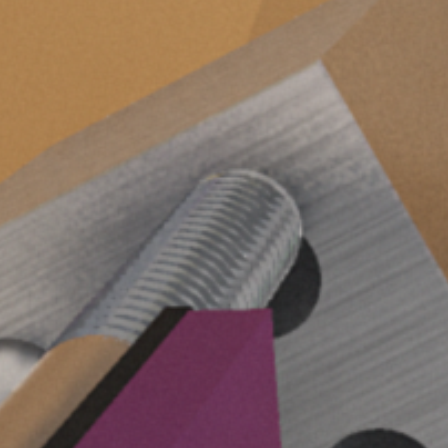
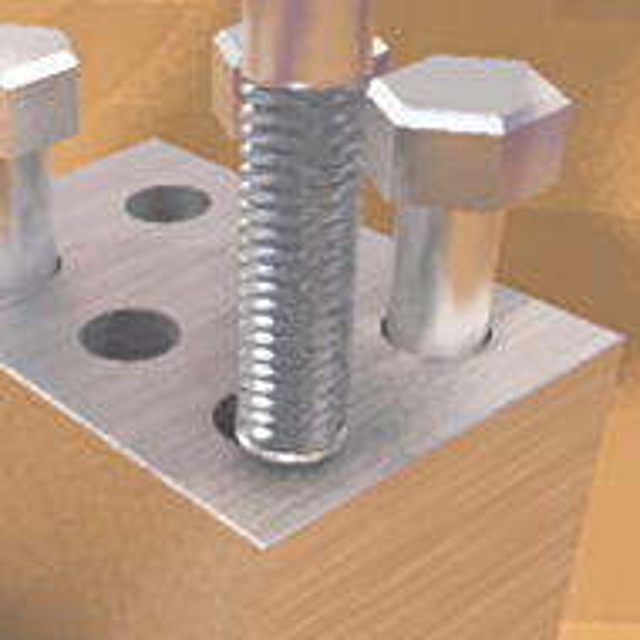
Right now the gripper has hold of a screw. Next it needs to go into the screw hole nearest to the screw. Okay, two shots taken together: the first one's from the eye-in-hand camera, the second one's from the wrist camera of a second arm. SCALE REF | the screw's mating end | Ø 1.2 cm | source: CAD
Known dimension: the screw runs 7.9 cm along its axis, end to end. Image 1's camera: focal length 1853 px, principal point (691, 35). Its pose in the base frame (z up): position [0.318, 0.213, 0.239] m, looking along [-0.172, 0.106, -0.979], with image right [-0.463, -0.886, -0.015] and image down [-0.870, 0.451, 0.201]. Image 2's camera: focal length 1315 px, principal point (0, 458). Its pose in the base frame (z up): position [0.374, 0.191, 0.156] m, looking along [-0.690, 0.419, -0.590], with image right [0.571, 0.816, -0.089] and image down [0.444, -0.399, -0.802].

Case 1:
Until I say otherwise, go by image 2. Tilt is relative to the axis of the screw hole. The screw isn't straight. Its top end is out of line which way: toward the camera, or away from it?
away
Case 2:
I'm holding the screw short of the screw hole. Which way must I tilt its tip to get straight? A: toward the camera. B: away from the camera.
B
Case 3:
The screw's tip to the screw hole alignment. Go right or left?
Left
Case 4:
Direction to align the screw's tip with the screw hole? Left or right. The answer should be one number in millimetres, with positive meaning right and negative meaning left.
-2.3
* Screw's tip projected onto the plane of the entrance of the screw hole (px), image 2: (289, 445)
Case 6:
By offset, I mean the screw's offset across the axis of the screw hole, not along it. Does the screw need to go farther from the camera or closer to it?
Farther from the camera, by 5.2 mm.
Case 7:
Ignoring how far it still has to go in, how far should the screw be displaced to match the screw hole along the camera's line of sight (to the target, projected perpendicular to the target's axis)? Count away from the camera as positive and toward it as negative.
+5.2 mm
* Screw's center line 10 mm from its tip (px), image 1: (214, 262)
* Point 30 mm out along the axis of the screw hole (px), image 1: (163, 399)
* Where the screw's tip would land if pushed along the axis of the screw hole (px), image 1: (246, 221)
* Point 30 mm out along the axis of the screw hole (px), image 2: (279, 170)
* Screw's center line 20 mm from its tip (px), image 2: (297, 268)
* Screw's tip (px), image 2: (290, 433)
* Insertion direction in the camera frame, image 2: [0.09, 0.80, 0.59]
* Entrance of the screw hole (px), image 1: (254, 277)
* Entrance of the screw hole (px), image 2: (270, 417)
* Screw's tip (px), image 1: (242, 225)
